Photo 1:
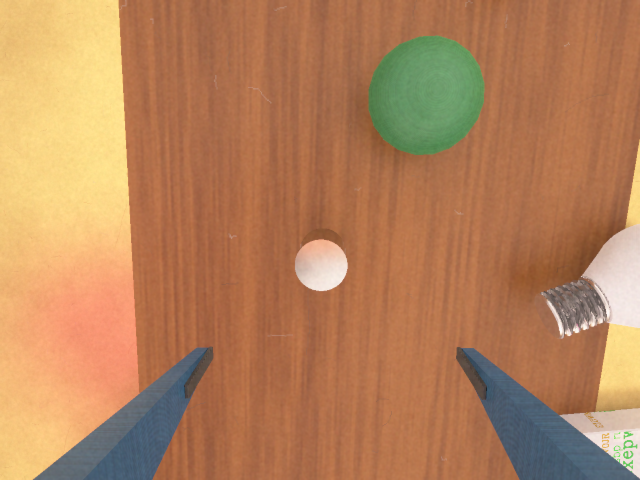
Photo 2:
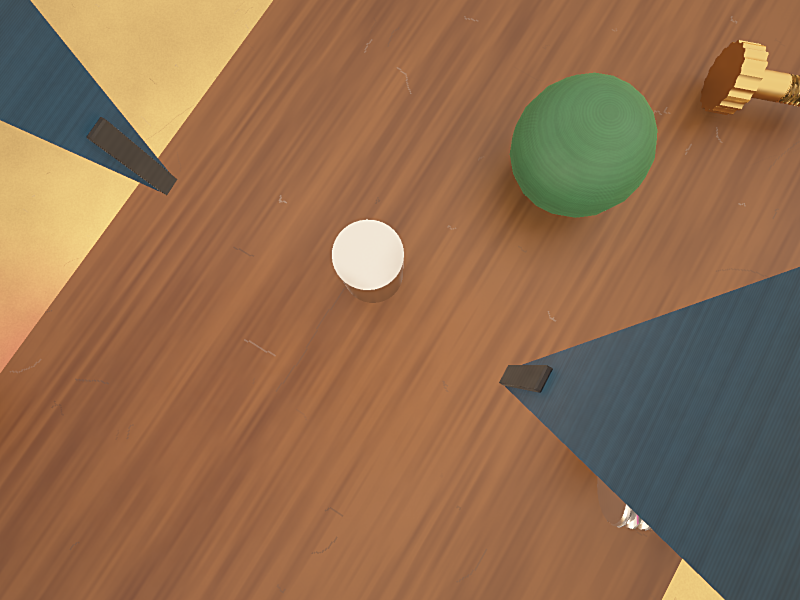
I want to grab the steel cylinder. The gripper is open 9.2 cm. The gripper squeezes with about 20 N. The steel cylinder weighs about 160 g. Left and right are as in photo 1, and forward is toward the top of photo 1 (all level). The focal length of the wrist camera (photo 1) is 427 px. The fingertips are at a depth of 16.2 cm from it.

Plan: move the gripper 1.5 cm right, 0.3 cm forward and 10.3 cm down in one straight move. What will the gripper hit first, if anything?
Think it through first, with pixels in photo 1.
Path of the gripper's tip: (333, 352) to (358, 274)
Height above the table: 9.4 cm to -0.8 cm
After 9.6 cm, a finger hits the table at (435, 281).
Answer: The table

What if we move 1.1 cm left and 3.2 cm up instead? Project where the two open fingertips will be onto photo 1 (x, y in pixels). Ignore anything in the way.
(148, 398) and (449, 399)

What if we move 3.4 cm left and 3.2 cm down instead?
(158, 320) and (360, 320)

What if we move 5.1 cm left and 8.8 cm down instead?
(168, 284) and (324, 284)

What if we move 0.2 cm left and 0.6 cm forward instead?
(208, 336) and (452, 336)

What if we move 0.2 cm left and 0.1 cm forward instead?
(207, 349) and (449, 349)

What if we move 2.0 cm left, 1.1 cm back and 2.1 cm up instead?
(141, 409) and (412, 410)

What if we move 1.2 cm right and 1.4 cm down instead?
(252, 337) and (476, 337)

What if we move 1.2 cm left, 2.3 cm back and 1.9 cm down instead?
(199, 381) and (411, 381)
